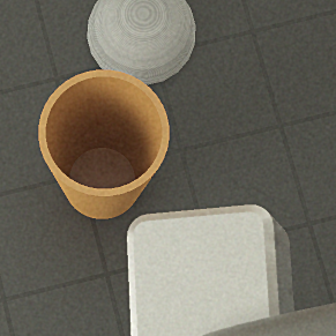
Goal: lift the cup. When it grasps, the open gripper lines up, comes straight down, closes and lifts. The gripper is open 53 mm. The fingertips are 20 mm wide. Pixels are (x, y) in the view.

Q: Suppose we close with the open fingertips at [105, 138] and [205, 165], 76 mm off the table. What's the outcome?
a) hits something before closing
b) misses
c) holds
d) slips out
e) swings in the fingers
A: c
